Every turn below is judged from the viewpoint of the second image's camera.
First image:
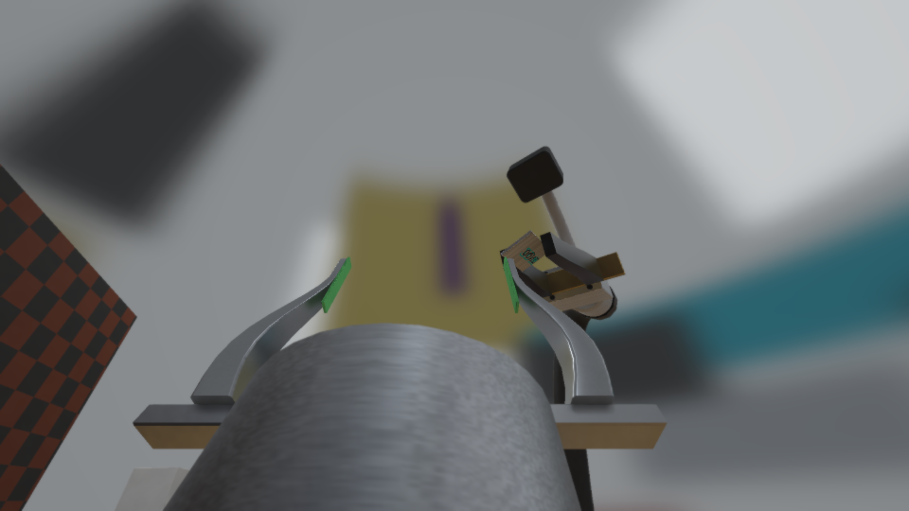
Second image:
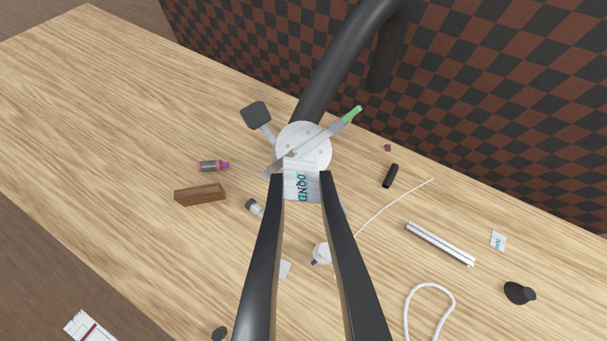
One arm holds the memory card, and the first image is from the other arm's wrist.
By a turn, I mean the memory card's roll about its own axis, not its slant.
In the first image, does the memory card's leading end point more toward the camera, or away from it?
toward
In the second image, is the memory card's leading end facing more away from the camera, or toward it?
away
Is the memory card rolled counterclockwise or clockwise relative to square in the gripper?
clockwise
